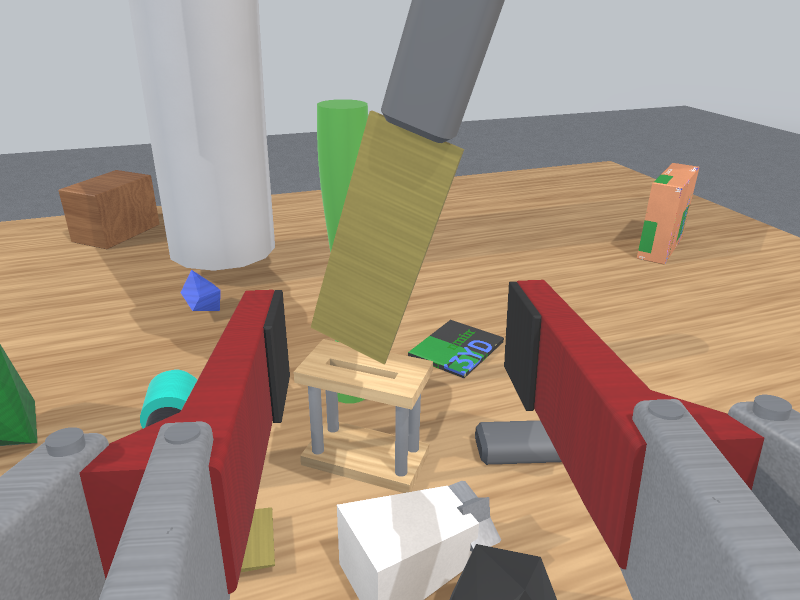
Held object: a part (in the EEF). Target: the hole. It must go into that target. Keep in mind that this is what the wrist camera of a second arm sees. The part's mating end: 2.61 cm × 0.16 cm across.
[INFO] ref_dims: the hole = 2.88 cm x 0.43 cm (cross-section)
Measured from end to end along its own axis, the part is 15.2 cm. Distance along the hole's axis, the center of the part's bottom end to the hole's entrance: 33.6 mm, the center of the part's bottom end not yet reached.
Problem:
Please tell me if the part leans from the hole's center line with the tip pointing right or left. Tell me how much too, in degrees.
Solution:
16 degrees left
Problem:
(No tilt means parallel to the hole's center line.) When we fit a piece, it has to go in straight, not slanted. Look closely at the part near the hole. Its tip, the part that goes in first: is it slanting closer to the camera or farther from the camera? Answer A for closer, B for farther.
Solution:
B
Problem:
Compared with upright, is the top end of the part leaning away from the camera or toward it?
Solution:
toward
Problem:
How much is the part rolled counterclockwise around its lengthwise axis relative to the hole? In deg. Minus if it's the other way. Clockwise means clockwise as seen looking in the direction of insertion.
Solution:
-2
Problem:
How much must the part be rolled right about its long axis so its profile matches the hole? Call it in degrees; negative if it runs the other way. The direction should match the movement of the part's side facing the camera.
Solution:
2
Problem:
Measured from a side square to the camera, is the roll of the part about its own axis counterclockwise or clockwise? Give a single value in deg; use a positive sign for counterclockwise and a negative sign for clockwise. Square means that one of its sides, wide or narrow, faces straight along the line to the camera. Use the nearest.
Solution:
-16
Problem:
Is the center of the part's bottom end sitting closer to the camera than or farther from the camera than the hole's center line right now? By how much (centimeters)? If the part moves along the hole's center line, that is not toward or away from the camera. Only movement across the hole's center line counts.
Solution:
3.74 cm closer
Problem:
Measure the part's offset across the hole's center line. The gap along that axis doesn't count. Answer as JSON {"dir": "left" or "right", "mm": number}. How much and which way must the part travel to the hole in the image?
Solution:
{"dir": "right", "mm": 4.5}
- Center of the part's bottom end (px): (347, 345)
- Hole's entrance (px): (361, 368)
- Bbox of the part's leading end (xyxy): [310, 326, 385, 364]
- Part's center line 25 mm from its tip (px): (369, 277)
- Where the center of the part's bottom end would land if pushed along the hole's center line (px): (350, 431)
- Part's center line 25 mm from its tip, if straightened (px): (345, 271)
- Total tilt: 17 degrees
